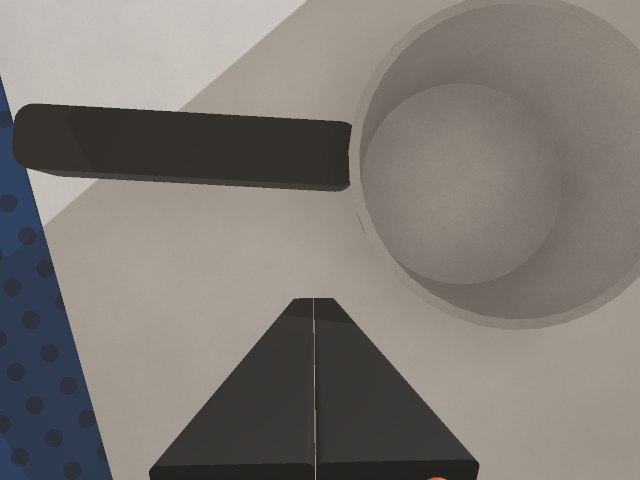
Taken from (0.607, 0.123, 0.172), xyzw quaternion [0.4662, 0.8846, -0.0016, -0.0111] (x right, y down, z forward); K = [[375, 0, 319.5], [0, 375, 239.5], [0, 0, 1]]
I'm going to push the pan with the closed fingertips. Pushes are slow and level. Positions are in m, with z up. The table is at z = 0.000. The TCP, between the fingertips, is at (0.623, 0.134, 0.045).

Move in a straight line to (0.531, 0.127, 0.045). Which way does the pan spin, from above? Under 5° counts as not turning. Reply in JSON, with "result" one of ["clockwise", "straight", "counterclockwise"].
{"result": "clockwise"}

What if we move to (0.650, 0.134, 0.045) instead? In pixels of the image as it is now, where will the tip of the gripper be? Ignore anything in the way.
(269, 367)

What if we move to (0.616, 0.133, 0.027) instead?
(322, 276)

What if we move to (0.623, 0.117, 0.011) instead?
(281, 268)

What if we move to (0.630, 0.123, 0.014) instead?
(283, 290)
